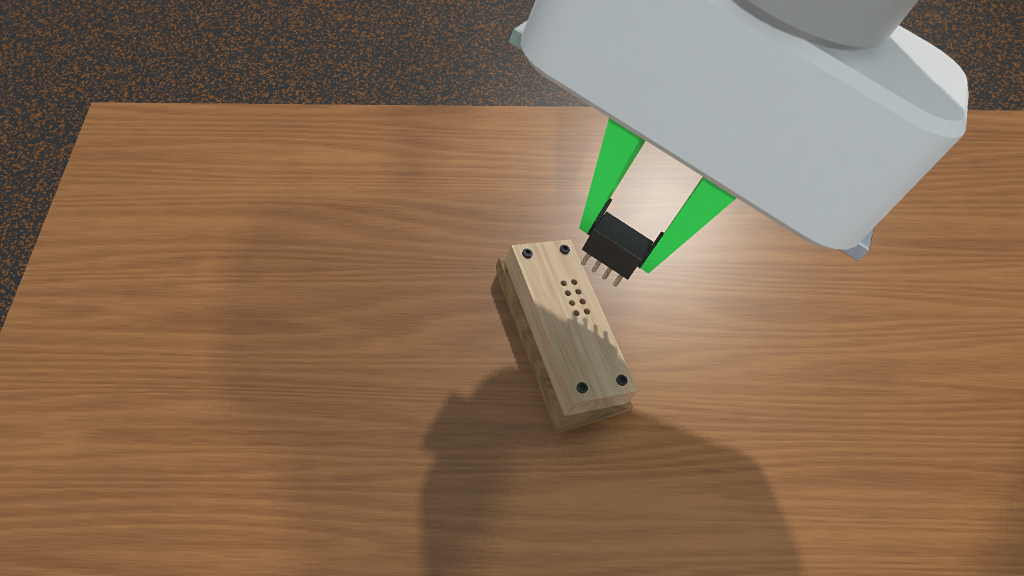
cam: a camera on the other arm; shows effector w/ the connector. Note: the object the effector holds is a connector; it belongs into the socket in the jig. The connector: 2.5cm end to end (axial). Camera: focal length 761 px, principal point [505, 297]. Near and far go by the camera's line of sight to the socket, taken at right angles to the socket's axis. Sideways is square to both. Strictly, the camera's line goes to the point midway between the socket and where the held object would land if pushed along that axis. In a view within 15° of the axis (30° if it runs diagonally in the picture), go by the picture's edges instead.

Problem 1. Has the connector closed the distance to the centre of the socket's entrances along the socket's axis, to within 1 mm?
no
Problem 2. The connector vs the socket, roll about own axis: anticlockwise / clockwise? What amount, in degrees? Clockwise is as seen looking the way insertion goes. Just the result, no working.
40° anticlockwise
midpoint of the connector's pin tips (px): [601, 270]
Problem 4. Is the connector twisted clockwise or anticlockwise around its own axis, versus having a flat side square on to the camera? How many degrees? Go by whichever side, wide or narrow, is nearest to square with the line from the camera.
2° clockwise
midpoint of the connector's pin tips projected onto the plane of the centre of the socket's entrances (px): [583, 299]
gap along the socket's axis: 22 mm
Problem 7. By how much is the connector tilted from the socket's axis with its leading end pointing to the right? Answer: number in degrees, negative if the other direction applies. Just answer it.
0
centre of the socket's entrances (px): [575, 297]
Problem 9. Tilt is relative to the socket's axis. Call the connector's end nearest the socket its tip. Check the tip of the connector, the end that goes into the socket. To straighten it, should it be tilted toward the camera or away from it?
Toward the camera
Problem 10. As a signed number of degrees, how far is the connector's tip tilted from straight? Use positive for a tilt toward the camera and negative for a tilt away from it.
-4°
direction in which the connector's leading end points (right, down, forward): [-0.23, 0.50, 0.83]
